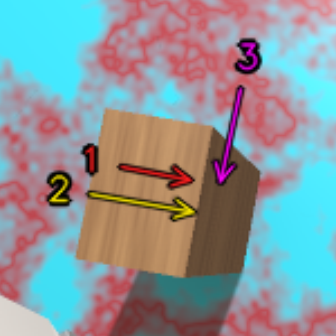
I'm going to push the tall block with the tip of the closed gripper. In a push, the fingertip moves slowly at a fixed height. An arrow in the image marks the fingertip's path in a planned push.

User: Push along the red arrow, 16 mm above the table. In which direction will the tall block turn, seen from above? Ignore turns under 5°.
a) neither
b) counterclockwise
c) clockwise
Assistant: c
